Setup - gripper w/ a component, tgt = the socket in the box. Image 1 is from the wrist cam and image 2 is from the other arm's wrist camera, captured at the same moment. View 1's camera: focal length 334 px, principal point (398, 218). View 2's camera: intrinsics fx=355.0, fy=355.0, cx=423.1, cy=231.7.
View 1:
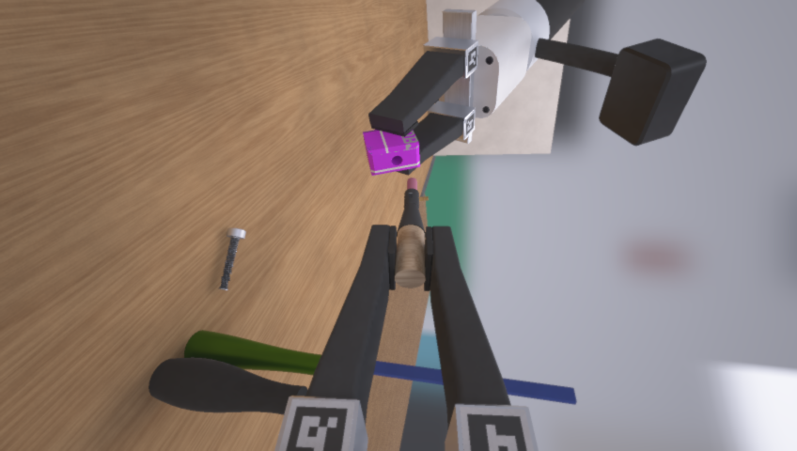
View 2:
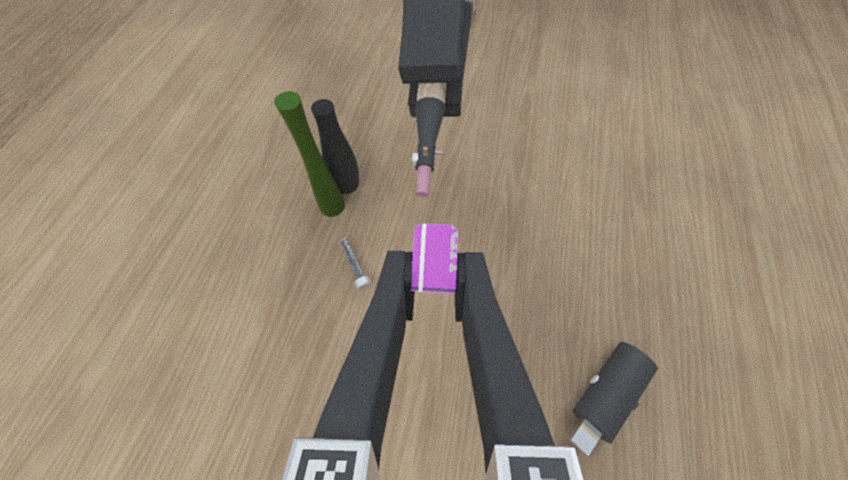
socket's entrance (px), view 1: (397, 160)
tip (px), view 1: (412, 181)
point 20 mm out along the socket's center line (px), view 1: (405, 182)
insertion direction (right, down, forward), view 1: [-0.20, -0.64, 0.74]
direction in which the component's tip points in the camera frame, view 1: [0.04, -0.67, 0.75]
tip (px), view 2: (422, 194)
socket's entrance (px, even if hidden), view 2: (438, 227)
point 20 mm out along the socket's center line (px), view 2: (440, 176)
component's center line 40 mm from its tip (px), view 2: (430, 105)
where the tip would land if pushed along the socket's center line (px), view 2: (420, 225)
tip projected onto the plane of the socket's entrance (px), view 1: (407, 169)

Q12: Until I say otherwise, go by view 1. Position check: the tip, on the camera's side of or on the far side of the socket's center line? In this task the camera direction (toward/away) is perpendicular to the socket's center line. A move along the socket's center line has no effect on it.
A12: far side

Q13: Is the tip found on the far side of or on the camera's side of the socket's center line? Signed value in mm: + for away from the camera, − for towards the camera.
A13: +7.4

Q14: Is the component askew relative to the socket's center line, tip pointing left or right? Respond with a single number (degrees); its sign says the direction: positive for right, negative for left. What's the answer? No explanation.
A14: +13

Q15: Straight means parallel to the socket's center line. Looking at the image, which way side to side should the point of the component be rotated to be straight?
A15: Left

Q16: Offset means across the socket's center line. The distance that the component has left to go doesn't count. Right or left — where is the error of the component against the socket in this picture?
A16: Right

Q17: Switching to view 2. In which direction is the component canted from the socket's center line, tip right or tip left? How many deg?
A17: left, 1 degree
